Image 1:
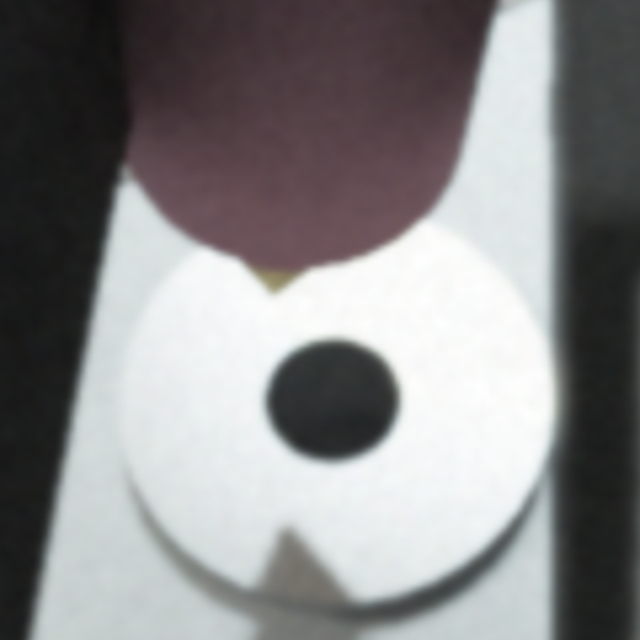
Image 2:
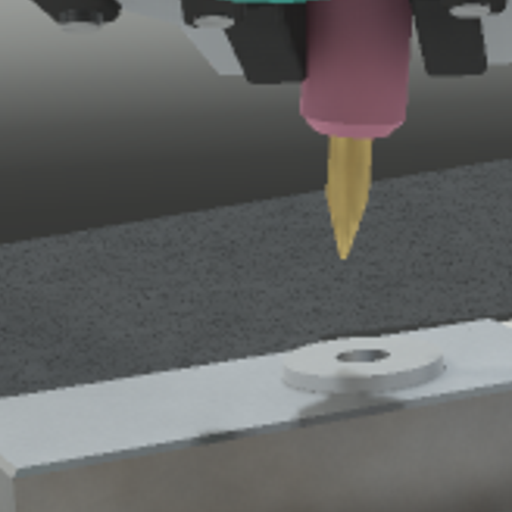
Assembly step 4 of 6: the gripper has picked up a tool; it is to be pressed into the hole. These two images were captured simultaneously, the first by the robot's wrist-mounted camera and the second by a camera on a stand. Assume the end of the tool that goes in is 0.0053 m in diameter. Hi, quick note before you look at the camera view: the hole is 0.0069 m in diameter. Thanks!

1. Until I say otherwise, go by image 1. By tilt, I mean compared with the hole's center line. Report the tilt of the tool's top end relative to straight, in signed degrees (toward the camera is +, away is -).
+2°

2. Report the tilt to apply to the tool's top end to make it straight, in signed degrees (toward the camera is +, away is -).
-2°

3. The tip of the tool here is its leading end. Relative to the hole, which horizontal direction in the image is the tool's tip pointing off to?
Left

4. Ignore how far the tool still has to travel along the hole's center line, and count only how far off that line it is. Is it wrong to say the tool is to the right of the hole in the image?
Yes

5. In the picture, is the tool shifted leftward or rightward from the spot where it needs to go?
It's shifted leftward.

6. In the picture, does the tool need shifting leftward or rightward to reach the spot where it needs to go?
It needs shifting rightward.

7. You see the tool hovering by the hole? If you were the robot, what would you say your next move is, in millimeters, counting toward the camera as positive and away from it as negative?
+1 mm

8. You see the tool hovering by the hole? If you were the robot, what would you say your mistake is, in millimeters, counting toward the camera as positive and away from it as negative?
-1 mm
